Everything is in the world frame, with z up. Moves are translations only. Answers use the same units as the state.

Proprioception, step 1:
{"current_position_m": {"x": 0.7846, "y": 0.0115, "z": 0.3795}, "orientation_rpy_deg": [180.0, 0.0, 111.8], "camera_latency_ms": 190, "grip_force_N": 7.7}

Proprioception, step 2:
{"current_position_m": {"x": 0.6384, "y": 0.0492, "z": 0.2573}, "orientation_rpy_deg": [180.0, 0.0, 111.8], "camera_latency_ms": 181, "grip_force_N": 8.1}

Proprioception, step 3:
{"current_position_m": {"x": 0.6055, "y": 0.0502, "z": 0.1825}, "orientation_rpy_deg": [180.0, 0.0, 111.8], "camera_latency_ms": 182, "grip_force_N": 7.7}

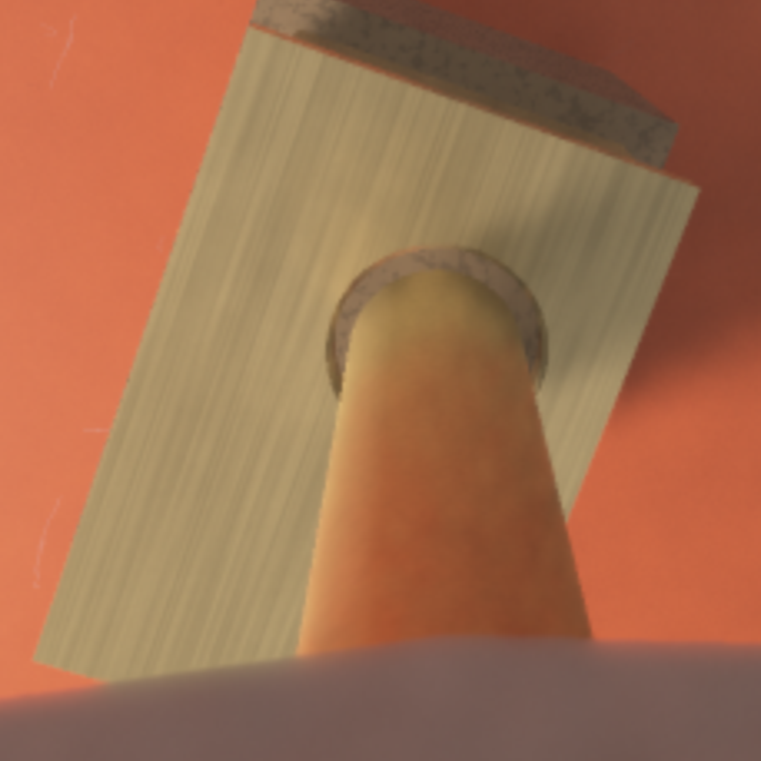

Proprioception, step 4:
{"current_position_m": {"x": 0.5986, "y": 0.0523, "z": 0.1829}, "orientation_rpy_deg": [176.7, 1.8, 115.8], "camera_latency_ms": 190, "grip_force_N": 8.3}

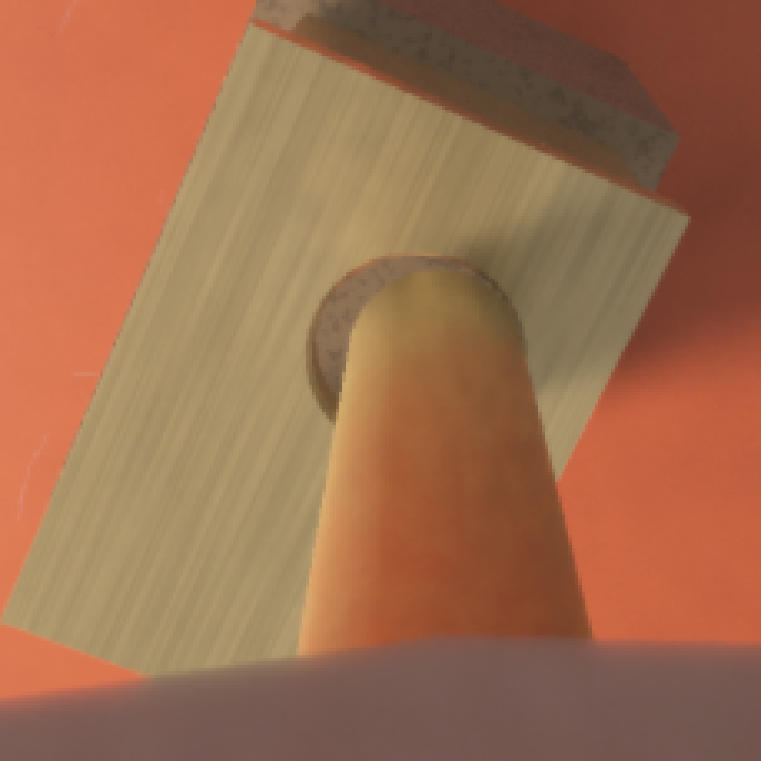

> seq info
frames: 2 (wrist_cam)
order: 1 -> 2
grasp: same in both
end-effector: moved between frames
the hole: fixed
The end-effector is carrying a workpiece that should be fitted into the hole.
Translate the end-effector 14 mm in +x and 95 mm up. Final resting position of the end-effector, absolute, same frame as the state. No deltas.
{"x": 0.6126, "y": 0.0523, "z": 0.2779}
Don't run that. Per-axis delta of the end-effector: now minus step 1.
{"x": -0.1860, "y": 0.0408, "z": -0.1966}
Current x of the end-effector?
0.5986
